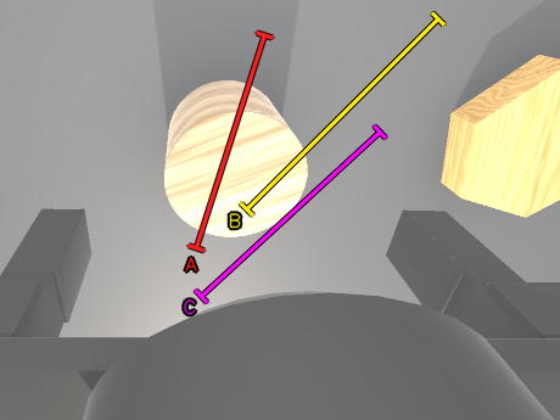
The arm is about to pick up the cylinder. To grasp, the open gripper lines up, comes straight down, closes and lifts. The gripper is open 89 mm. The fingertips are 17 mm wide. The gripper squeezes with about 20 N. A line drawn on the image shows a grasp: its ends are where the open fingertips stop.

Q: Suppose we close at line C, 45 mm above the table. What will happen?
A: The fingers miss it, and close on air.
